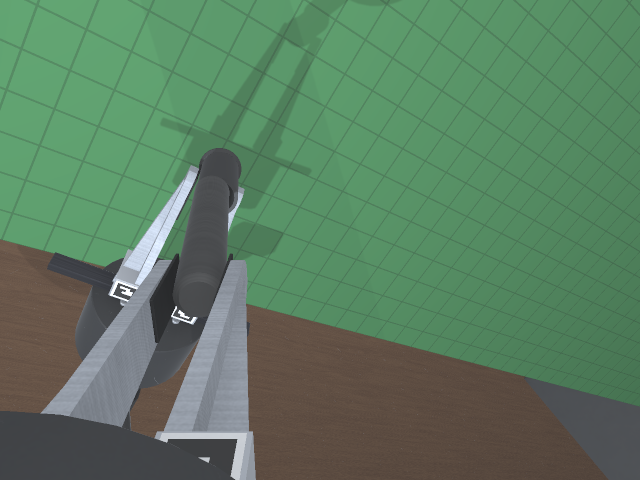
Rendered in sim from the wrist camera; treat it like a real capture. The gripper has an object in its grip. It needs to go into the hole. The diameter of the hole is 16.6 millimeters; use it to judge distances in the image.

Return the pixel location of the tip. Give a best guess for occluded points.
(212, 190)

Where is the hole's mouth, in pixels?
(216, 197)

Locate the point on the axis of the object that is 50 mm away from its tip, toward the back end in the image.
(207, 233)

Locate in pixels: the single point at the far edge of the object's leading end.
(210, 202)

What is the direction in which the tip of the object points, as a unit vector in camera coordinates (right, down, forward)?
[-0.14, -0.42, 0.90]

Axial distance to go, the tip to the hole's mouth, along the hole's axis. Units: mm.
2 mm

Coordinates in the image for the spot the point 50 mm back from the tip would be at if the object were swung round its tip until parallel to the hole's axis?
(205, 235)

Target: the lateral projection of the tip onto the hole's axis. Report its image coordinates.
(216, 198)

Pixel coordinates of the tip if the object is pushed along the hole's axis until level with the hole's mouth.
(212, 188)

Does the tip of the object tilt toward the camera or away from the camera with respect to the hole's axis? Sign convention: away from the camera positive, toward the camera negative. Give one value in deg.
1

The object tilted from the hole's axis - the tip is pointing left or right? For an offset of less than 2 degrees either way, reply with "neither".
neither

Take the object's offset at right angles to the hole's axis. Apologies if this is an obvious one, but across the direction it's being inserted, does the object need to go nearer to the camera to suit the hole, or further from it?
further

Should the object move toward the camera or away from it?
away

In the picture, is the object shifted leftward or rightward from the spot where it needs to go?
It's shifted leftward.

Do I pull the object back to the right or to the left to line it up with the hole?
right

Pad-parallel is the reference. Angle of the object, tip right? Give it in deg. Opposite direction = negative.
-8

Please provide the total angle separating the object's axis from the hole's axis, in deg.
1 degree
